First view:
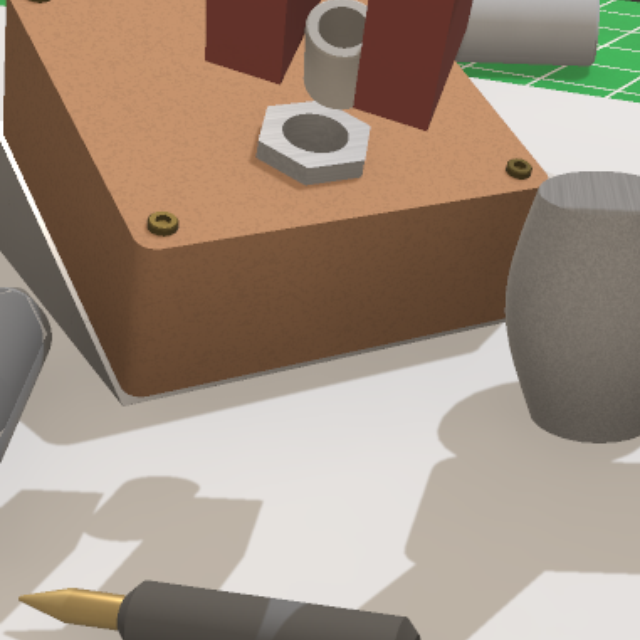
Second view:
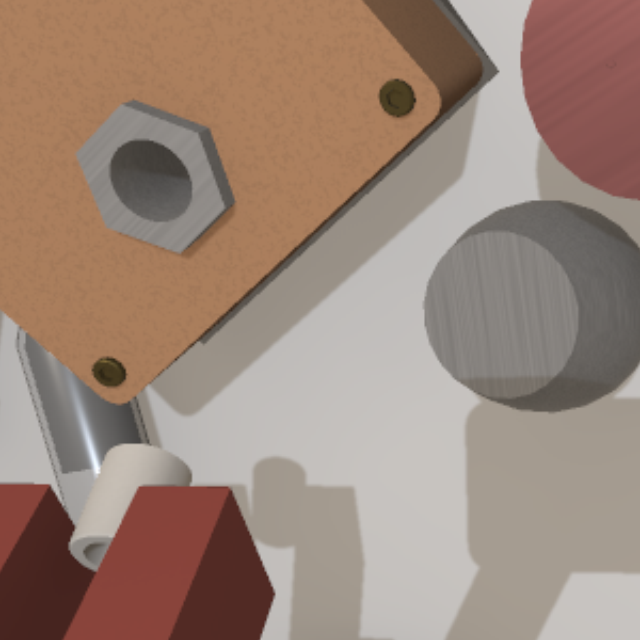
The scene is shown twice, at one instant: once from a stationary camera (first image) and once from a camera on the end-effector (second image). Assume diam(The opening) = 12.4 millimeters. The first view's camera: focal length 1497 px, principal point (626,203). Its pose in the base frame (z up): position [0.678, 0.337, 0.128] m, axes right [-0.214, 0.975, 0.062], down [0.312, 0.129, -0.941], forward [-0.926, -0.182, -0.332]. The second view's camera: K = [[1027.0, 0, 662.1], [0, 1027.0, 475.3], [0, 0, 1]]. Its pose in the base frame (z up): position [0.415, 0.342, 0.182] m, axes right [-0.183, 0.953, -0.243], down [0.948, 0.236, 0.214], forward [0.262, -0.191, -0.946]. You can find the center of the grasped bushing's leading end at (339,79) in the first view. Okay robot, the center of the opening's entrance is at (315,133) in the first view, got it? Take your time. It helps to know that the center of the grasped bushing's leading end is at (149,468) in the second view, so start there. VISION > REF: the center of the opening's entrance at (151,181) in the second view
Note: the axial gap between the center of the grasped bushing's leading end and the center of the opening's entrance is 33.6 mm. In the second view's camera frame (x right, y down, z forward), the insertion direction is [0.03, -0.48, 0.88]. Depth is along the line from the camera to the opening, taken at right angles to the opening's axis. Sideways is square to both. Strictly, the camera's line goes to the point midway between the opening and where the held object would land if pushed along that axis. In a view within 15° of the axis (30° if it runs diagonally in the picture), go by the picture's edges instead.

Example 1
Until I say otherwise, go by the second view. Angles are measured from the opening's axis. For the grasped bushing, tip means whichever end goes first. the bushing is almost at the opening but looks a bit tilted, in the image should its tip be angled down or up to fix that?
its tip should be angled down.
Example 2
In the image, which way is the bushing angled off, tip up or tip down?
Tip up
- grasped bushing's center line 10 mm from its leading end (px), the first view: (342,44)
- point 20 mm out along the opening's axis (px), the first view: (331,43)
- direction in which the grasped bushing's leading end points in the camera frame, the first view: [-0.20, 0.47, 0.86]
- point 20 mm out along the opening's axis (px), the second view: (82,216)
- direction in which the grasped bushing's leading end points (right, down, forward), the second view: [0.01, -0.80, 0.59]
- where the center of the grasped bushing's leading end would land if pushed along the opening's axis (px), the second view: (243,371)
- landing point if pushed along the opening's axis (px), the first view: (310,242)
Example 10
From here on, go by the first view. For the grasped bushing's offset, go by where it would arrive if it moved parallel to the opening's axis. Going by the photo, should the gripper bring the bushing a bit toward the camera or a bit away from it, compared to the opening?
A bit away from the camera, 32 mm.
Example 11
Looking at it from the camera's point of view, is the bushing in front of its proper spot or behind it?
front
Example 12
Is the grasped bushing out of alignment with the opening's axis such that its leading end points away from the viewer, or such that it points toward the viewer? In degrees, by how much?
away, 24°
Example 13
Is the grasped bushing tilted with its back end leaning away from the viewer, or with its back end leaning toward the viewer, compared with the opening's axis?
toward
